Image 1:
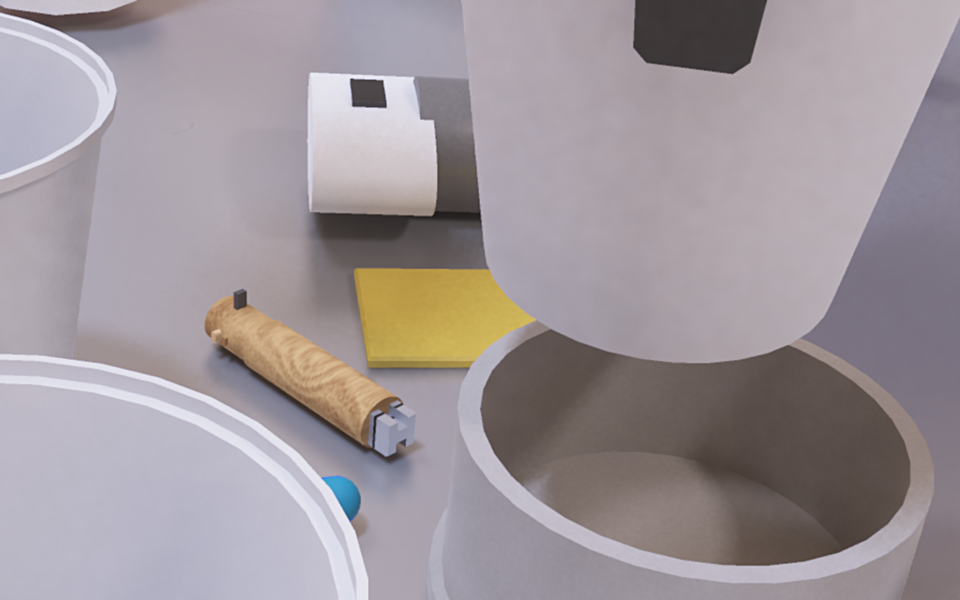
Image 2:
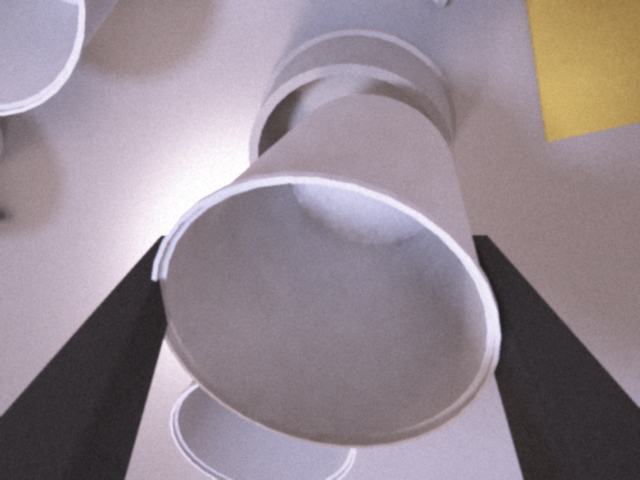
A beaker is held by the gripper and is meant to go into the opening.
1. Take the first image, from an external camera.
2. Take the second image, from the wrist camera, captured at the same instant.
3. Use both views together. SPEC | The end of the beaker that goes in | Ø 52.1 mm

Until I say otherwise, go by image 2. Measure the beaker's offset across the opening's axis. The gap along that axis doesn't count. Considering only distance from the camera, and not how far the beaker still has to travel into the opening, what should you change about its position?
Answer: Move it farther from the camera
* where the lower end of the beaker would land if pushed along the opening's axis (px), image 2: (372, 141)
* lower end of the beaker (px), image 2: (367, 175)
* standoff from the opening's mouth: 24 mm
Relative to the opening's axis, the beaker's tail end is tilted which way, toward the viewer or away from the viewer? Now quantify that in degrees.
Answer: 0.0 deg
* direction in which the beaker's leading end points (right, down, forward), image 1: [-0.07, 0.82, 0.57]
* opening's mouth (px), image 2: (349, 164)
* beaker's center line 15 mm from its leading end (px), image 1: (672, 169)
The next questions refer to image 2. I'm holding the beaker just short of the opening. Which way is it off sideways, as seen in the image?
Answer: Right.
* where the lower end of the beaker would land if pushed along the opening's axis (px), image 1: (635, 388)
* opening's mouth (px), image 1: (693, 425)
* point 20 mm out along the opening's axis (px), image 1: (716, 312)
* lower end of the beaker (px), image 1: (658, 257)
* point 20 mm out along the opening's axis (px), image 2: (344, 194)
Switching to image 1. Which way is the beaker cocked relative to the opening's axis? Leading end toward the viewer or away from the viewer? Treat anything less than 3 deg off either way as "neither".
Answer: away
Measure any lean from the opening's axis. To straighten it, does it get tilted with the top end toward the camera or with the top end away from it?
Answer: Top away
